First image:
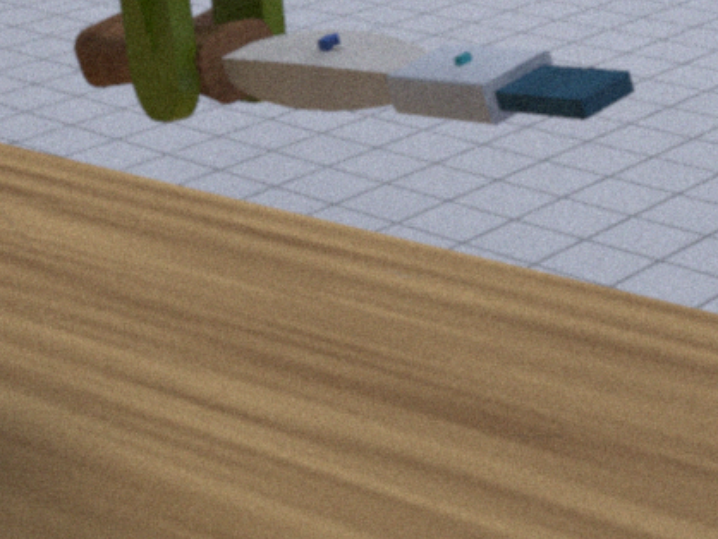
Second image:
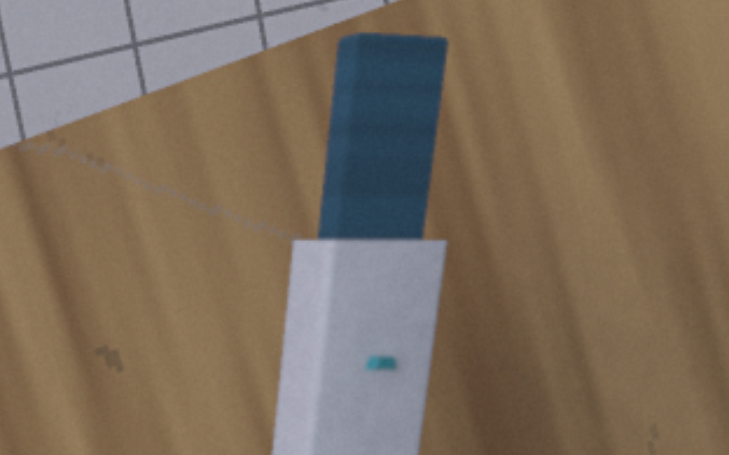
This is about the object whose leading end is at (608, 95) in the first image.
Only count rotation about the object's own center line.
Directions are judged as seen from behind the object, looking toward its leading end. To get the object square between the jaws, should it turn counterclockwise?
Yes
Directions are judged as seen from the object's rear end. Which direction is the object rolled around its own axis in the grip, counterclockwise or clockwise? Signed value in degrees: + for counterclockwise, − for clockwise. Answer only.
-13
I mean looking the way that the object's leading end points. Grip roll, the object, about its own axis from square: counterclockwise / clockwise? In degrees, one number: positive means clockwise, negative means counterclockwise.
13
